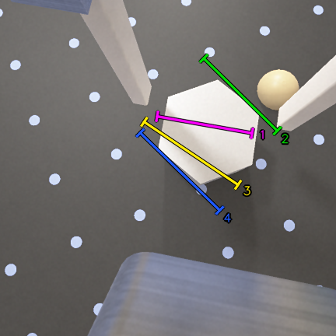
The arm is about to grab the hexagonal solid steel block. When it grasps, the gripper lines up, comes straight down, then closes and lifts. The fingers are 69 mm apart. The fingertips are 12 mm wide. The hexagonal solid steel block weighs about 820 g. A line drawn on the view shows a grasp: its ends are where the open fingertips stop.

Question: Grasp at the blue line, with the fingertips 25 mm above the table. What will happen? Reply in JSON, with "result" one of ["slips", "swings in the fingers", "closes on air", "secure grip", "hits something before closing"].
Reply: {"result": "slips"}
